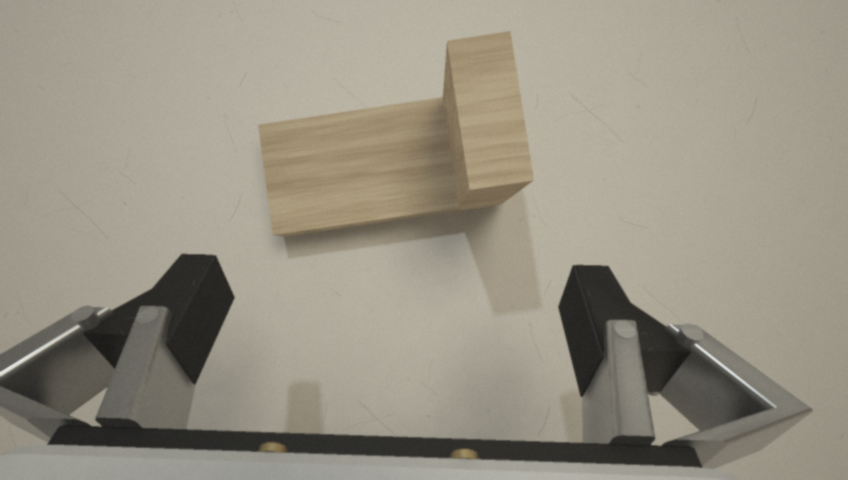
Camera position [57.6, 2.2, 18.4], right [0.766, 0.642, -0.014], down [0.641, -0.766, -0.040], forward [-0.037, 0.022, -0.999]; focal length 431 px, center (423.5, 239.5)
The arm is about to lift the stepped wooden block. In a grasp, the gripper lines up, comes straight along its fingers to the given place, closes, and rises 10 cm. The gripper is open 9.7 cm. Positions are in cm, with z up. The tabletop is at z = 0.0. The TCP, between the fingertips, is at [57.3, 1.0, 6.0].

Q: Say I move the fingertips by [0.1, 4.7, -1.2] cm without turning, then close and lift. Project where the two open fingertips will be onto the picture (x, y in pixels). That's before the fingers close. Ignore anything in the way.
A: [343, 162] and [649, 169]

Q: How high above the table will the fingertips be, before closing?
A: 4.8 cm

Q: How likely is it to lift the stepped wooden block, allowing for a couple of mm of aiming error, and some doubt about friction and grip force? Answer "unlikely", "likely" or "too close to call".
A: likely

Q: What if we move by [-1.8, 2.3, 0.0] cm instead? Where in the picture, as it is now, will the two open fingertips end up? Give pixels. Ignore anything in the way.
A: [232, 177] and [567, 185]

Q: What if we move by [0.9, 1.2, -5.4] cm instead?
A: [322, 262] and [558, 269]

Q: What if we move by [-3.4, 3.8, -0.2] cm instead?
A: [226, 104] and [553, 111]

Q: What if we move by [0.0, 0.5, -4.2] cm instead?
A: [286, 261] and [539, 268]
